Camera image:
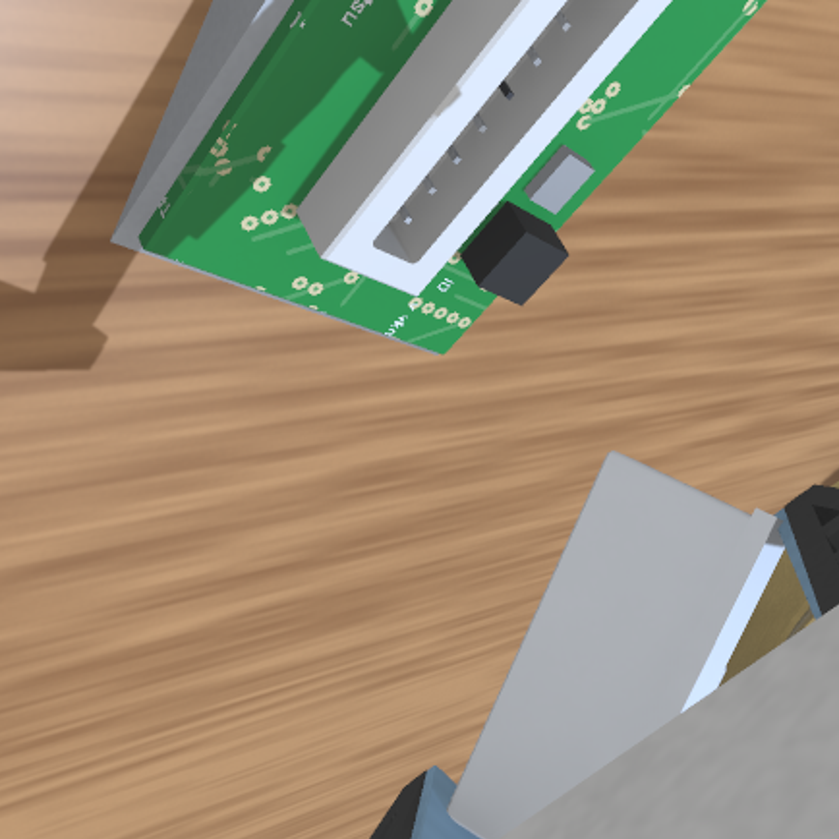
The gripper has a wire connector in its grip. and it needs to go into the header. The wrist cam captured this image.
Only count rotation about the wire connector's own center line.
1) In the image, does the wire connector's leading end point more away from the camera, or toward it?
away
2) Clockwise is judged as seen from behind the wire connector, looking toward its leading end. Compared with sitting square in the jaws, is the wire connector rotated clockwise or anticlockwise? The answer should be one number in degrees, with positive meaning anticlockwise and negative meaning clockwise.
2
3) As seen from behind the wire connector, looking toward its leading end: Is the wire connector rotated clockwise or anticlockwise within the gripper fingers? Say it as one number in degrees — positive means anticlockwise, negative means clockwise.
2
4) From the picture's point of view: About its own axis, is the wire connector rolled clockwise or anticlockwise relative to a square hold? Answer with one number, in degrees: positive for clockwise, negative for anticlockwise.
-2
